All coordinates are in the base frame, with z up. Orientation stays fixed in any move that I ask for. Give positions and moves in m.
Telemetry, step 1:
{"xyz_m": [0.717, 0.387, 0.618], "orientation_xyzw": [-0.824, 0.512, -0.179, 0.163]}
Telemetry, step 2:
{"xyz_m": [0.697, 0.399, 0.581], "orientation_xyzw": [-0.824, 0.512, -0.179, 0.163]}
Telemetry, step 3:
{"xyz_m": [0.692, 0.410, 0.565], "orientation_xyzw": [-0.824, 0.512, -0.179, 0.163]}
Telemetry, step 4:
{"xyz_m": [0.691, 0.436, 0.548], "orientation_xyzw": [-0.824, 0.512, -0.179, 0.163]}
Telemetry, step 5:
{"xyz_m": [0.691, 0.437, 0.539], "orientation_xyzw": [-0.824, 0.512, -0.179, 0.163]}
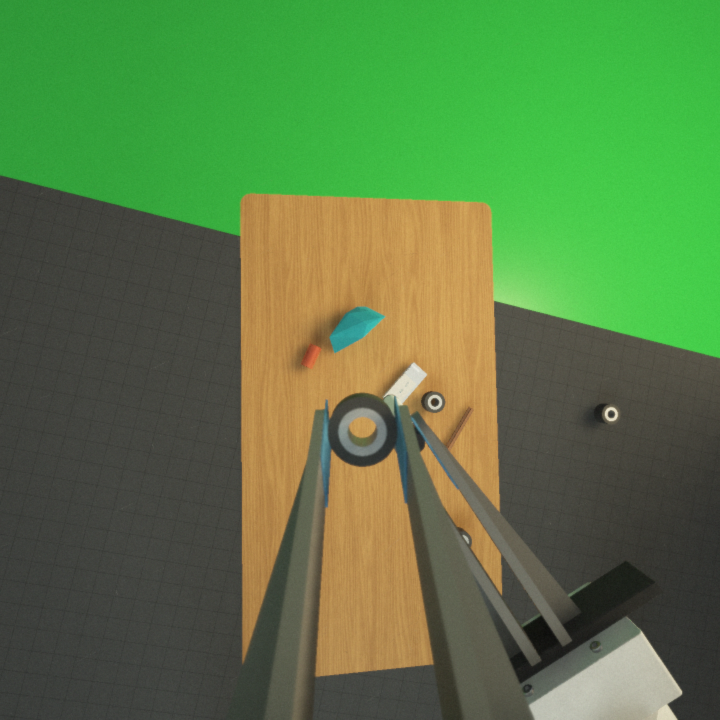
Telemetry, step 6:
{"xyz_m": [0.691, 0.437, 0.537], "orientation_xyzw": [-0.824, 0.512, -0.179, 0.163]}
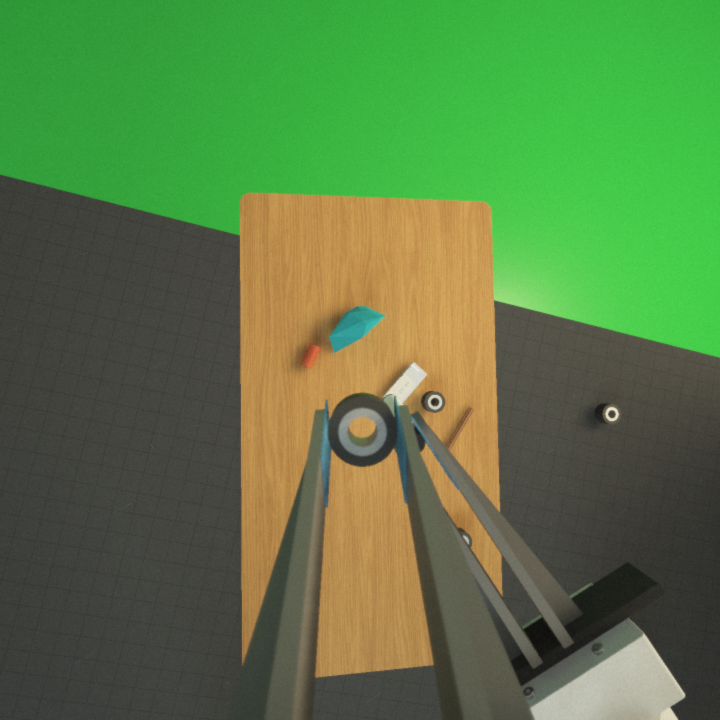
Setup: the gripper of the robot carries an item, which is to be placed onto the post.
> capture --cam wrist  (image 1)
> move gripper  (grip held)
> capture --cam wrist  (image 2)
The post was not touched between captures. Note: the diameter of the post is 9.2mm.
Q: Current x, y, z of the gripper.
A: [0.691, 0.437, 0.537]

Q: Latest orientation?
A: [-0.824, 0.512, -0.179, 0.163]

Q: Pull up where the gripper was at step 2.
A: [0.697, 0.399, 0.581]
